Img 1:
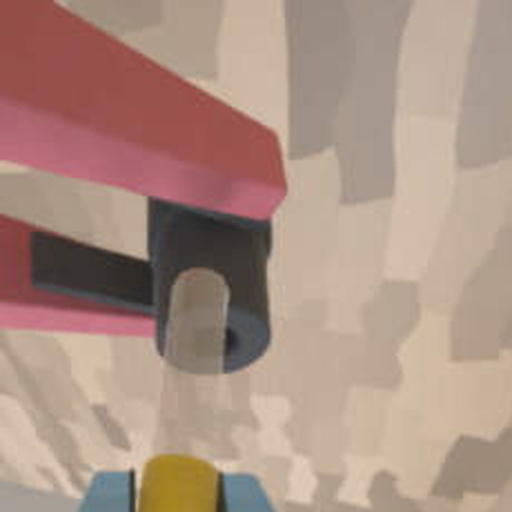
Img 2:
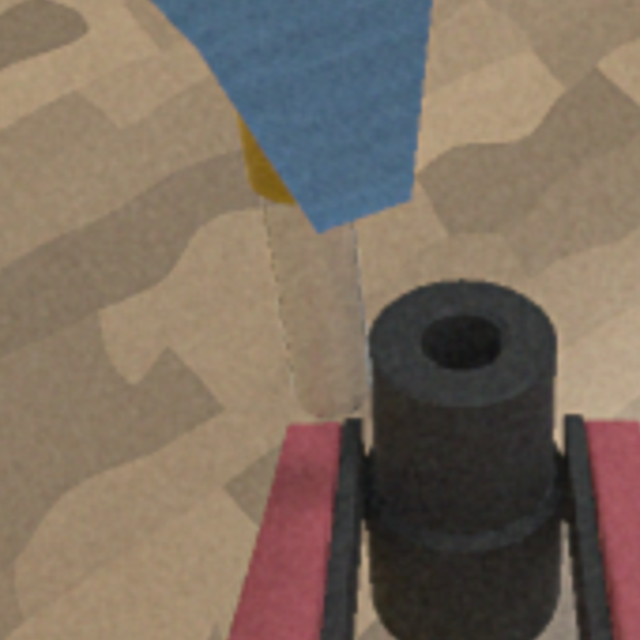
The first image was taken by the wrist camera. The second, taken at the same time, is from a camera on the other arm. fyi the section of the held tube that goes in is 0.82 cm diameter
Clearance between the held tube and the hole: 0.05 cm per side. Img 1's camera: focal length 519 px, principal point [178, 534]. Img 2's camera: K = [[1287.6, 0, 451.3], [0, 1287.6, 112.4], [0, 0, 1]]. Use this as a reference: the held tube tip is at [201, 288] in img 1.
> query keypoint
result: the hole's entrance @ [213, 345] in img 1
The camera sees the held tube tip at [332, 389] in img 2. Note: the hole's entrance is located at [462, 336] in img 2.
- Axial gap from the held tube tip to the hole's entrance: 1.2 mm
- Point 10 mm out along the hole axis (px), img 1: [215, 395]
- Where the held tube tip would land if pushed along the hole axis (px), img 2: [333, 397]
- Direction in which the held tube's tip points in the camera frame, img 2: [0.03, 0.78, 0.63]
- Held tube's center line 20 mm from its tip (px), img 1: [188, 404]
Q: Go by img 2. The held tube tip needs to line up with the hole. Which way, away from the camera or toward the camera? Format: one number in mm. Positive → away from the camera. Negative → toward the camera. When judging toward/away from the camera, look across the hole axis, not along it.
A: 8.4
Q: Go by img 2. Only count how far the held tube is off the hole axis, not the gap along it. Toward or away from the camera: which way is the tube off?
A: Toward the camera
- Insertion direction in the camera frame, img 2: [0.01, 0.86, 0.51]
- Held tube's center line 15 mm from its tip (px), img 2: [318, 287]
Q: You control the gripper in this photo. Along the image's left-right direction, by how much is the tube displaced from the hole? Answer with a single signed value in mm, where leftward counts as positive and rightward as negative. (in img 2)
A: +13.9 mm
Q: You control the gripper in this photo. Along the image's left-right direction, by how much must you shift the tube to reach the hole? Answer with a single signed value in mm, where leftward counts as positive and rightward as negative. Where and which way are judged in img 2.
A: -13.9 mm
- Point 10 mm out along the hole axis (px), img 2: [461, 263]
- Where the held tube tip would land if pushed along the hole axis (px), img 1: [200, 281]
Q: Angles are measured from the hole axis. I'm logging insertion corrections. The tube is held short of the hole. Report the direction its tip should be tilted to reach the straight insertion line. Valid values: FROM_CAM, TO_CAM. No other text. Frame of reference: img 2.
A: TO_CAM
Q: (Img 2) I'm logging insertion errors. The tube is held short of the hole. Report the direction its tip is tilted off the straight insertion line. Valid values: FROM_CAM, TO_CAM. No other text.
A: FROM_CAM
